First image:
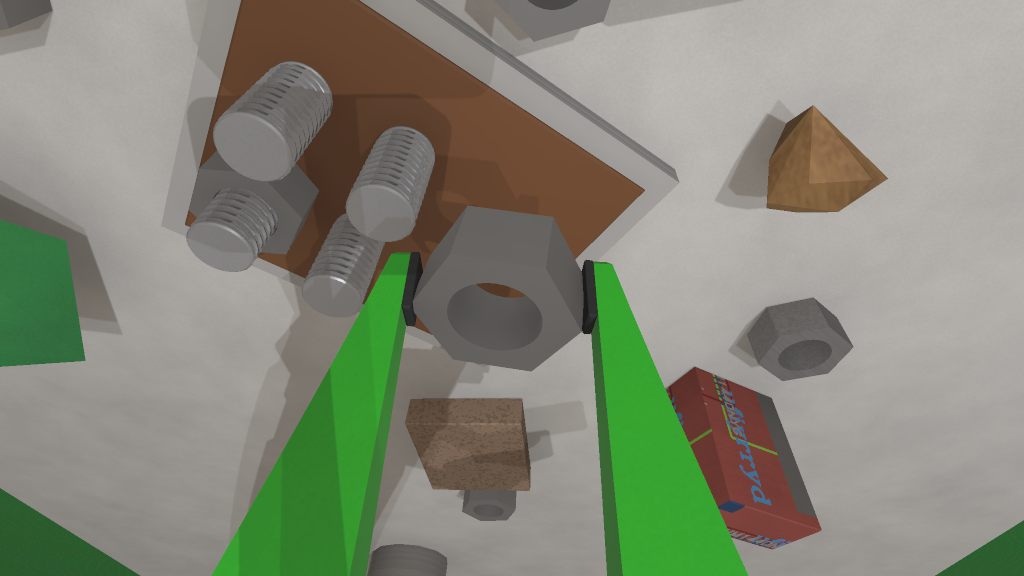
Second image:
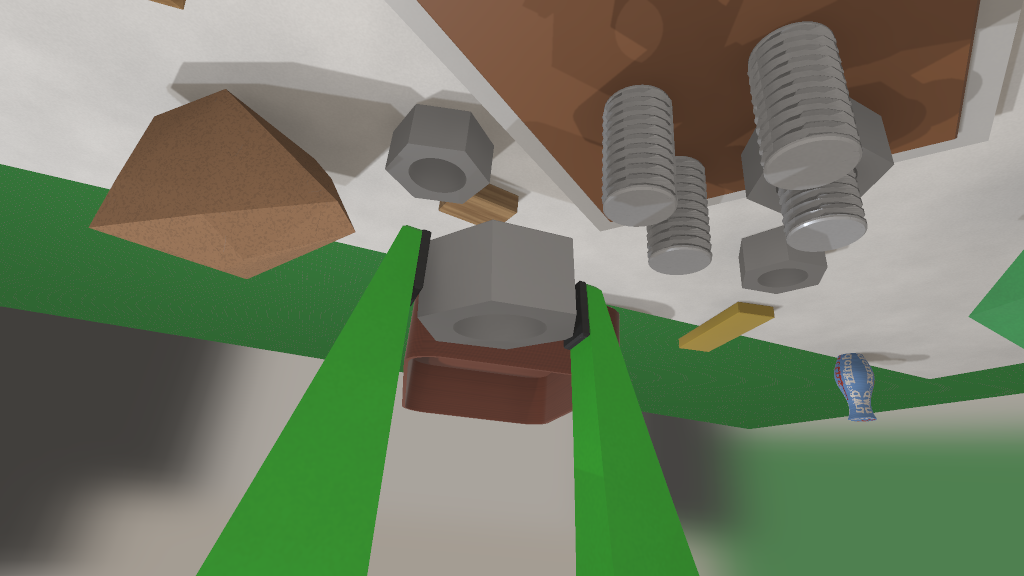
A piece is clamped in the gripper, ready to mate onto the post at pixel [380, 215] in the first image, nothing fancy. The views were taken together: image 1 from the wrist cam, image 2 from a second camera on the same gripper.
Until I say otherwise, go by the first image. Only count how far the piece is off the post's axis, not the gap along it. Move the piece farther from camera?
Yes
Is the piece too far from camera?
No
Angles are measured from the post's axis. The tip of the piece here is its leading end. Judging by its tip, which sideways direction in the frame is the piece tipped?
Right
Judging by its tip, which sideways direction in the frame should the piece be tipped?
Left
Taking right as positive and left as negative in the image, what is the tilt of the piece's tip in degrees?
5°
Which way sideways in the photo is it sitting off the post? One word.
right
